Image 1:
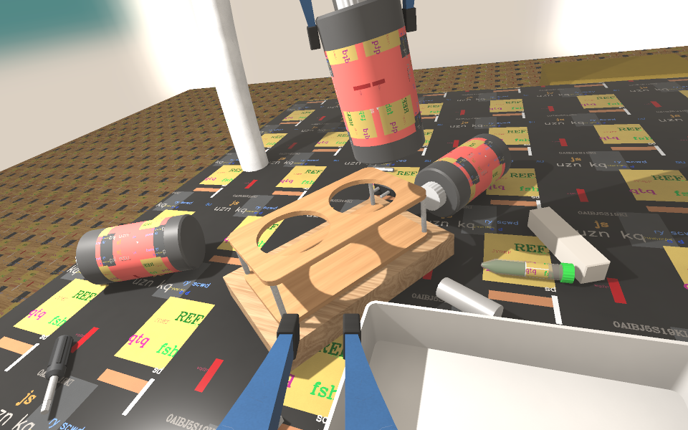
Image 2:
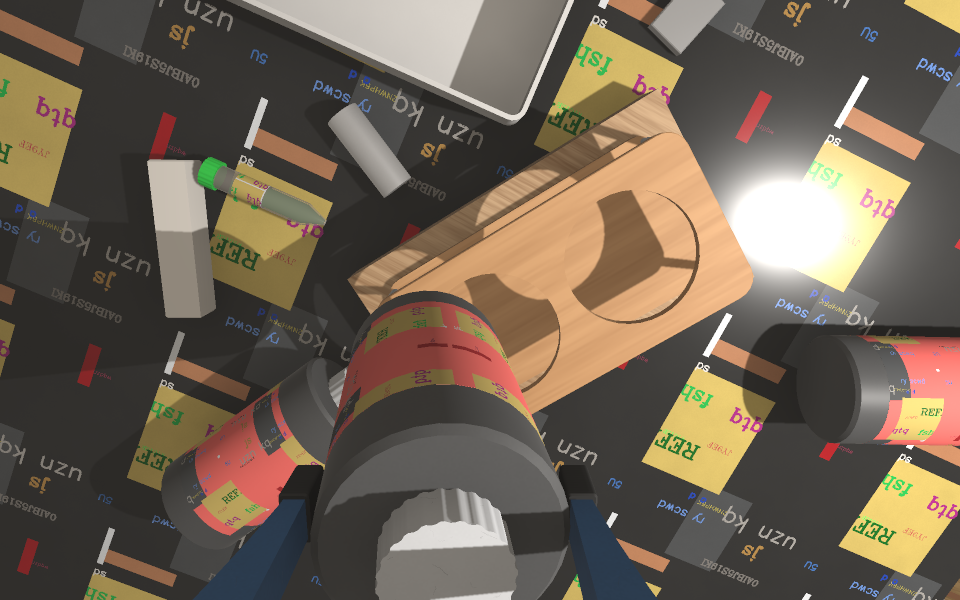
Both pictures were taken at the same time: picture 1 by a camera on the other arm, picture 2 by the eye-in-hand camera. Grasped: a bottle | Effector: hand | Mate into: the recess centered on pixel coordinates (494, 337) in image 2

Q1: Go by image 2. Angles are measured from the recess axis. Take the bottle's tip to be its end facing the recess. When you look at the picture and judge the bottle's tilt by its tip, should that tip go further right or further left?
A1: The tip should go further right.
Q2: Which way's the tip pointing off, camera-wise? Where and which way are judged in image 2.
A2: Toward the camera.
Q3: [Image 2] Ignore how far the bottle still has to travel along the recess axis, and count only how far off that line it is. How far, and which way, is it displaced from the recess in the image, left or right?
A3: 30 mm left
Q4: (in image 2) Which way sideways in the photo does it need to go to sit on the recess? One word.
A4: right
